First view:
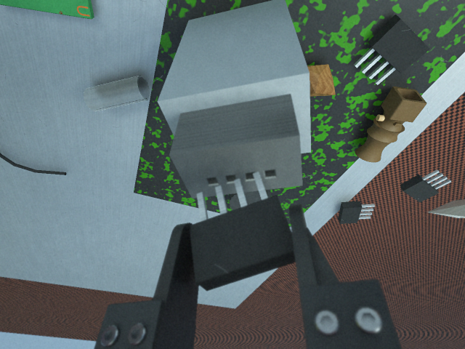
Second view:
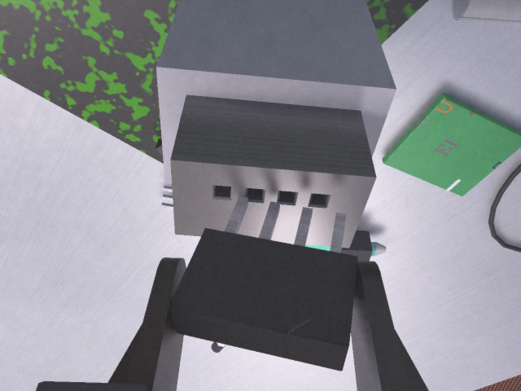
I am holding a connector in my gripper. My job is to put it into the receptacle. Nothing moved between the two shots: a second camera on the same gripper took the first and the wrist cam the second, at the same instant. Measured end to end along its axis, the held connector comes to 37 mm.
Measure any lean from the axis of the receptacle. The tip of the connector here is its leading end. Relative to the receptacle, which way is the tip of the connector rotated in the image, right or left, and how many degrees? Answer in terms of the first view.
Left, 13 degrees

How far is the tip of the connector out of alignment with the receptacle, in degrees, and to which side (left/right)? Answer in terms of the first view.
13 degrees, left

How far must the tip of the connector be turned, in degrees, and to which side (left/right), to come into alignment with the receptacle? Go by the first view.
13 degrees, right

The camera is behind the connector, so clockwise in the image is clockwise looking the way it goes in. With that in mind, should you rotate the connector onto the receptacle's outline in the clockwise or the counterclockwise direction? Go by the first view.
Rotate it in the clockwise direction.

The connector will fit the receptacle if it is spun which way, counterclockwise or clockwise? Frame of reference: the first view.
clockwise

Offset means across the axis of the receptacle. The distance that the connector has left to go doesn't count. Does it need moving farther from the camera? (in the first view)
No.

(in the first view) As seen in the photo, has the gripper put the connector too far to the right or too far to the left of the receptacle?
It has put it too far to the left.

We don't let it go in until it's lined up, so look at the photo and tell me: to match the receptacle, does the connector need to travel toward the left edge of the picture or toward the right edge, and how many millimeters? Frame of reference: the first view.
Toward the right edge, 4.9 mm

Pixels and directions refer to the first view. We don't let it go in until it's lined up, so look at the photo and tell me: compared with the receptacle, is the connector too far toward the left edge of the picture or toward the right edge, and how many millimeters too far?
Toward the left edge, 4.9 mm
